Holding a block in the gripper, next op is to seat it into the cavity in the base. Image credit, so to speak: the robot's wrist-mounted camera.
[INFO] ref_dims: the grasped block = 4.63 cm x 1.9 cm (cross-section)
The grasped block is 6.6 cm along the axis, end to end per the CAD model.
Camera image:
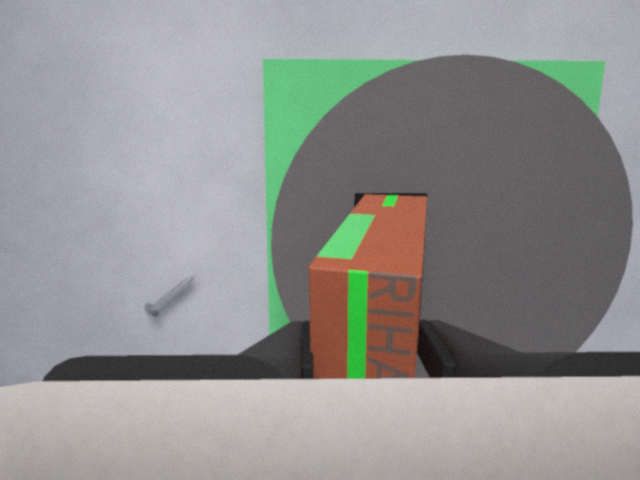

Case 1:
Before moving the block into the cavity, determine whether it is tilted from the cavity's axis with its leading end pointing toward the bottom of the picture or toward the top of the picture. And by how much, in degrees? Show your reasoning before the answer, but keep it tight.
Leading end at (392, 264)
50 mm back along its center line: (372, 344)
If it were straight, that would be at (436, 328)
The difference has a component of 19.5 px toward the bottom of the picture
At about 4.32 px/mm, that's 19.5 / 4.32 = 4.5 mm
Its tail end leans asin(4.5 / 50) = 5° that way, so its leading end points toward the top of the picture
=> Up, 5°
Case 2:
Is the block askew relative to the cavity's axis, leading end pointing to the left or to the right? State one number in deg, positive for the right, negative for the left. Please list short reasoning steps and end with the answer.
Leading end at (392, 264)
50 mm back along its center line: (372, 344)
If it were straight, that would be at (436, 328)
The difference has a component of 61.0 px to the left
At about 4.64 px/mm, that's 61.0 / 4.64 = 13.1 mm
Its tail end leans asin(13.1 / 50) = 15° that way, so its leading end points to the right
=> 15
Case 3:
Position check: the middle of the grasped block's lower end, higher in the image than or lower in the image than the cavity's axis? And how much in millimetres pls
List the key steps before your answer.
Leading end at (392, 264), cavity at (388, 266)
Gap along the axis ≈ 9.6 mm
Pushed straight in, it lands at (387, 257)
Its miss has a component of 9.3 px toward the top of the picture
Scale that way ≈ 2.74 px/mm
Offset = 9.3 / 2.74 = 3.4 mm
=> Higher, 3.4 mm
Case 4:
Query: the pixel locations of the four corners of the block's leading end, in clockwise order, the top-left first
(365, 194), (427, 196), (418, 330), (362, 324)
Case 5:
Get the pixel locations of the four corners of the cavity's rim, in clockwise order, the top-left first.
(354, 192), (427, 192), (419, 335), (351, 335)
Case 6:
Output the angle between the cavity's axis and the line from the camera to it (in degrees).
19°
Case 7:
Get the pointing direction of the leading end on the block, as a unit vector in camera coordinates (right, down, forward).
[0.25, -0.30, 0.92]
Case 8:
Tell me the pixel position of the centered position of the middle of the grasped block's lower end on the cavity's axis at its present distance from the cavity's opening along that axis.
(393, 274)
